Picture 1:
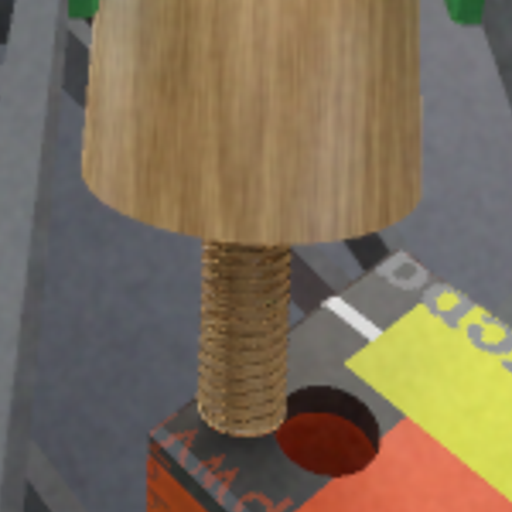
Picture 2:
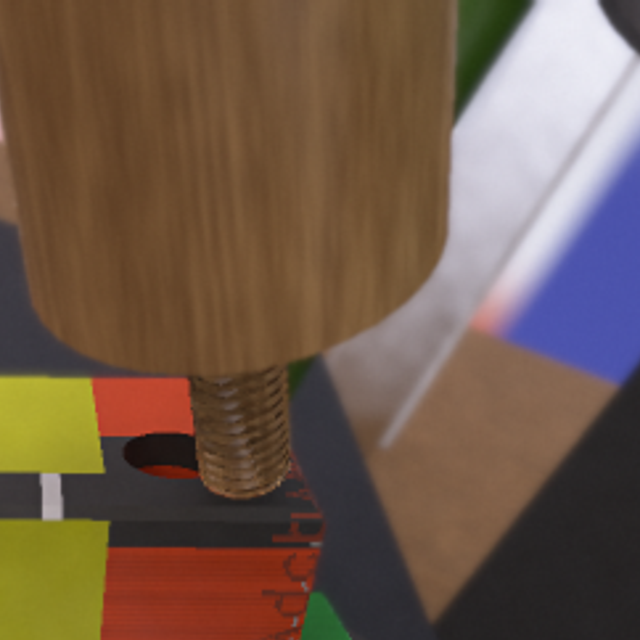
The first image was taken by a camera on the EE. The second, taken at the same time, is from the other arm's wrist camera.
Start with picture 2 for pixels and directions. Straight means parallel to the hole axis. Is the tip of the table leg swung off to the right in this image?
Yes.
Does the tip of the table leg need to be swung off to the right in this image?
No.
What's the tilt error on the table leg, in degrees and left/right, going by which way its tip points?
10° right
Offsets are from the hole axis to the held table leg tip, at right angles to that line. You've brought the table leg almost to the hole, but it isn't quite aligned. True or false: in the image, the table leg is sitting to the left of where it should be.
False
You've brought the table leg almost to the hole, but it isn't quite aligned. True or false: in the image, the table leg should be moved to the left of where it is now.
True
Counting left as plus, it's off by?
-6.5 mm
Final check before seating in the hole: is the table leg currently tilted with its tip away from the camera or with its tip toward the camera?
It is tilted with its tip 18° away from the camera.
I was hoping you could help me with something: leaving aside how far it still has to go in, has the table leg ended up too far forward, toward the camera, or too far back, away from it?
forward
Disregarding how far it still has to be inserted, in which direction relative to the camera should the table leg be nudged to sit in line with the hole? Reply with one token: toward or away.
away
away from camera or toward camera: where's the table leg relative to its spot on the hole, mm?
toward camera, 4.0 mm
